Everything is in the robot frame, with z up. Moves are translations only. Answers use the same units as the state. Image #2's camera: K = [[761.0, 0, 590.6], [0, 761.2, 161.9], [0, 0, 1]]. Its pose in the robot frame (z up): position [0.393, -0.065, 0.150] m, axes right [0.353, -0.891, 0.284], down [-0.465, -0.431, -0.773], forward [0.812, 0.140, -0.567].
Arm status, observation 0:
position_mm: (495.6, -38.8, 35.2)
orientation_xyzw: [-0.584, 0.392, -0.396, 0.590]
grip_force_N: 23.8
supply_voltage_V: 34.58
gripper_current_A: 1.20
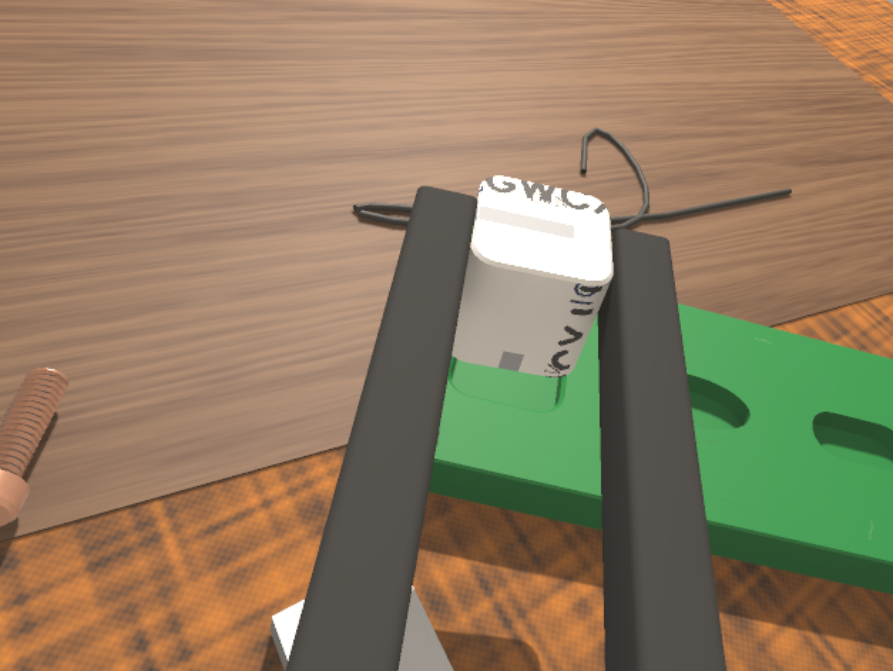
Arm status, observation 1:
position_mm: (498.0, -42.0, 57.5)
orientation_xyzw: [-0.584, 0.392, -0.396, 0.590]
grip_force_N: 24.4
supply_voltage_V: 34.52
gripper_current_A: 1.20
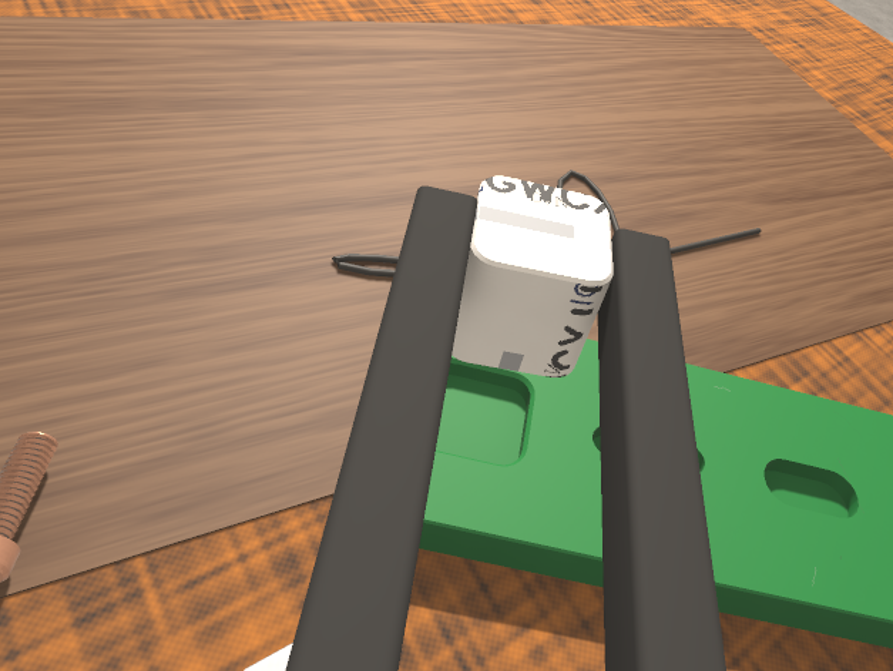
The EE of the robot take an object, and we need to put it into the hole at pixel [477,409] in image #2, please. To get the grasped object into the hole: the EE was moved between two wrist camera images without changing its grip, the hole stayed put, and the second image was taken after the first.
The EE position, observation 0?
(495.6, -38.8, 35.2)
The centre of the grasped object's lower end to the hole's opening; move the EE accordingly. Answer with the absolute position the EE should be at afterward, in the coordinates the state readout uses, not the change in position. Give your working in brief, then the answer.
Now at (498.0, -42.0, 57.5)
Move by (19.7, 5.3, -58.1)
x: 498.0 + 19.7 = 517.7
y: -42.0 + 5.3 = -36.7
z: 57.5 - 58.1 = -0.6
=> (517.7, -36.7, -0.6)
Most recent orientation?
[-0.584, 0.392, -0.396, 0.590]
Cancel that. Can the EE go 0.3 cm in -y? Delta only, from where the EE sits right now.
(0.0, -3.0, 0.0)
